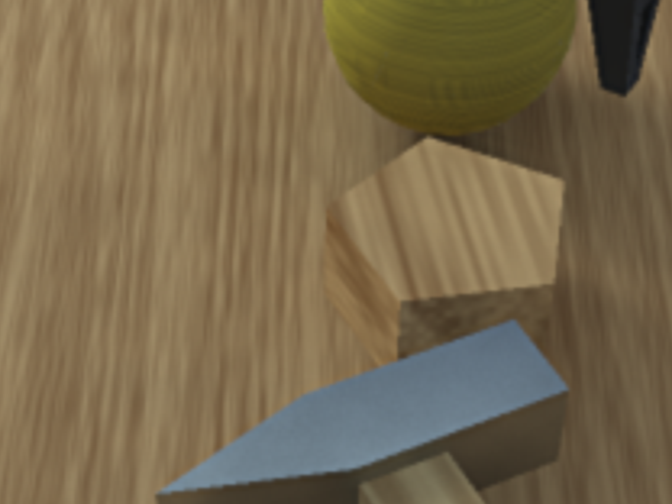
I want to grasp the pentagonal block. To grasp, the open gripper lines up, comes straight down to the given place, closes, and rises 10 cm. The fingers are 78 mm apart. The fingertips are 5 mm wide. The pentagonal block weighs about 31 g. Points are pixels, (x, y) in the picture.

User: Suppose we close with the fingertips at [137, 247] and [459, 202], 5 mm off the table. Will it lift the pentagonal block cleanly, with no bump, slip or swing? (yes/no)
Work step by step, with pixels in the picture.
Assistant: Way in: clear.
The fingers overlap it by 22 mm from their tips.
They only catch its edge, so the first finger pushes it aside.
Answer: no
